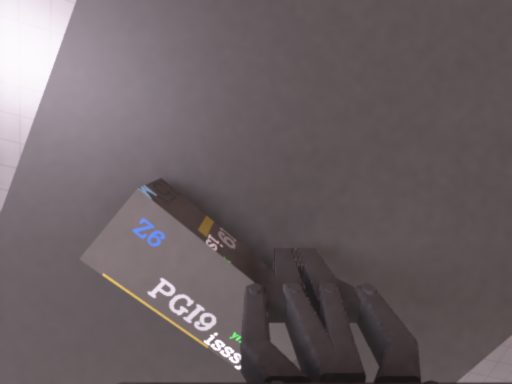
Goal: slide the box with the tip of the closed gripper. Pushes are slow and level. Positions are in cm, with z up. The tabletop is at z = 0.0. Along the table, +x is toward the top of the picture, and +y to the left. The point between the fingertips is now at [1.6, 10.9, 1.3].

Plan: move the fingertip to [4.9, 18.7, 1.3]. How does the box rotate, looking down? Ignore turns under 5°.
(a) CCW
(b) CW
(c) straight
a

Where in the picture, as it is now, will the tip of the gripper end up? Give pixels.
[143, 199]

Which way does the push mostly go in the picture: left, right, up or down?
left

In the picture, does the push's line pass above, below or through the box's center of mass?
Above it
